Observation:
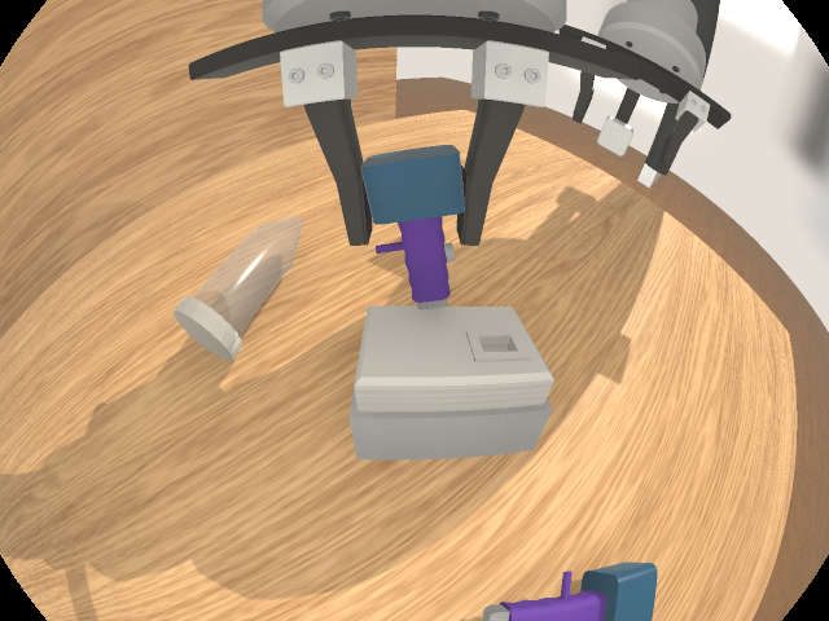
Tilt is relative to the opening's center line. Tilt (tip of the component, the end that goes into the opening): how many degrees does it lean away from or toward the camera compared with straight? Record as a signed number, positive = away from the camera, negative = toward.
10°
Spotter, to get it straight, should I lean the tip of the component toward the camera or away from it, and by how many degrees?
Toward the camera, 10°
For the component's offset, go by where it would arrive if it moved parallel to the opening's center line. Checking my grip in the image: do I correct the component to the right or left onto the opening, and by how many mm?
Right, 26.2 mm
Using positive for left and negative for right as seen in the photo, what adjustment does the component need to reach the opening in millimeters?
-26.2 mm
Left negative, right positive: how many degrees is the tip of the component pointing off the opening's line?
8°
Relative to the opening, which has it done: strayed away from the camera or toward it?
away
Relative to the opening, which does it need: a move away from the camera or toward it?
toward
